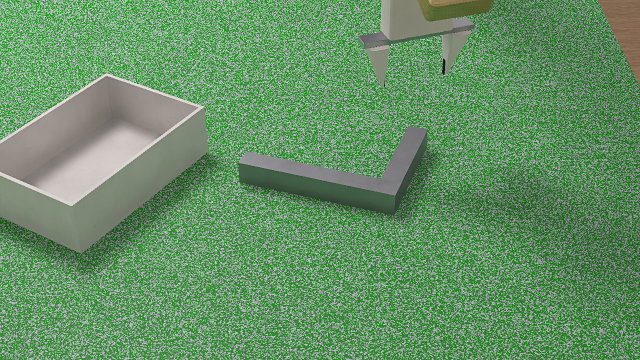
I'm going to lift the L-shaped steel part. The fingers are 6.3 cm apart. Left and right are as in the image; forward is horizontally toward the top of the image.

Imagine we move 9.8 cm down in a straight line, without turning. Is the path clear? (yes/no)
no
